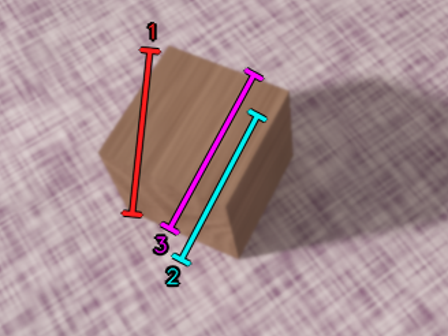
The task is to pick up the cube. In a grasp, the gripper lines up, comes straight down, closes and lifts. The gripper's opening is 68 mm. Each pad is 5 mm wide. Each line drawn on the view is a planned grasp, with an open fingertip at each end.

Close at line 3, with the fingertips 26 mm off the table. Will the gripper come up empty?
No
